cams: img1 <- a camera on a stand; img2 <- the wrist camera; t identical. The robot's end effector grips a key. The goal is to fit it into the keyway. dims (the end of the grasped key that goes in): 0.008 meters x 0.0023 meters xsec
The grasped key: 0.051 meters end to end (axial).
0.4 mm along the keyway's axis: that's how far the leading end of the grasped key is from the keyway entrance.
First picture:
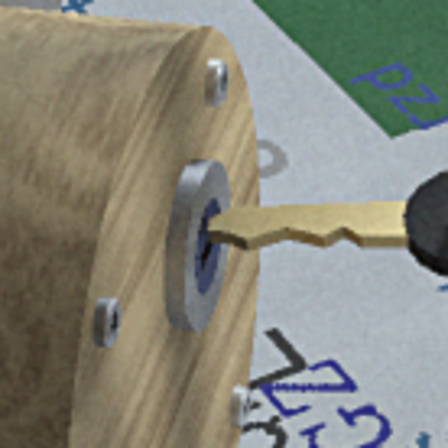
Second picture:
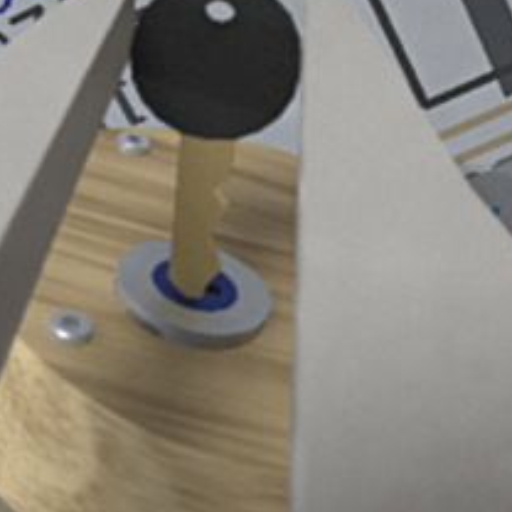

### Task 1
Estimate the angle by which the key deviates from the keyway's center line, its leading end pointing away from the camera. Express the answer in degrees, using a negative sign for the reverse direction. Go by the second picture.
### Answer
3
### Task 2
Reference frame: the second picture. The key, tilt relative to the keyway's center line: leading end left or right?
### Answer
Right
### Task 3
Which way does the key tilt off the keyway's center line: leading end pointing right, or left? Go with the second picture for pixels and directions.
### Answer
Right
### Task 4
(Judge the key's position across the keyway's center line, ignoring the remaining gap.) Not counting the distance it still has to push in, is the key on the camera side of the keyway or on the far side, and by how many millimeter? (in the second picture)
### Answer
On the camera side, 3.0 mm.
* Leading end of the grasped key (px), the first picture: (209, 231)
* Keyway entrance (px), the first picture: (208, 246)
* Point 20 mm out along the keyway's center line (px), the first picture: (344, 262)
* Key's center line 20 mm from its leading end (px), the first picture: (349, 226)
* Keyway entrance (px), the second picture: (195, 284)
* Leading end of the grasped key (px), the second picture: (194, 292)
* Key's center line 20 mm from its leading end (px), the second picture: (204, 181)
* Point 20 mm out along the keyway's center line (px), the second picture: (229, 176)
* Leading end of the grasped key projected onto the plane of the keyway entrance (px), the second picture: (193, 294)
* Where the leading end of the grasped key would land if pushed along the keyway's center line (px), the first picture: (207, 230)
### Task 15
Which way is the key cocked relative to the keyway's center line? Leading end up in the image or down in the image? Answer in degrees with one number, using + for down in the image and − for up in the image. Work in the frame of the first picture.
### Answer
9
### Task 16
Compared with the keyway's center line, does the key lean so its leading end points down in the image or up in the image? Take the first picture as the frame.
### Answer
Down
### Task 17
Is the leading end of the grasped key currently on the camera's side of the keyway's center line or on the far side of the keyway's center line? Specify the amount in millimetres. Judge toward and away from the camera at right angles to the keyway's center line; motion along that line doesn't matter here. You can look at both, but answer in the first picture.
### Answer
1.9 mm to the camera's side
